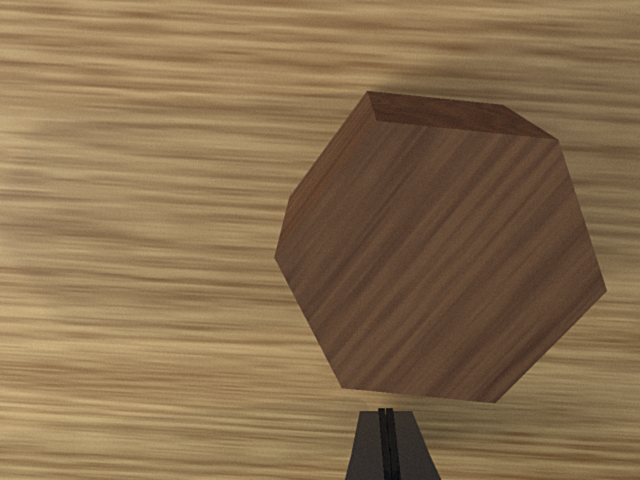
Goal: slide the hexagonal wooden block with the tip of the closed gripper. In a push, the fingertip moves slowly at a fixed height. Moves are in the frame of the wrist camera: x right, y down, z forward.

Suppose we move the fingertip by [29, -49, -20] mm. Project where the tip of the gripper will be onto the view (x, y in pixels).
[528, 236]

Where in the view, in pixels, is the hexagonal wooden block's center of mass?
[427, 237]

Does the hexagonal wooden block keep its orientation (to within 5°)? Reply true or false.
false
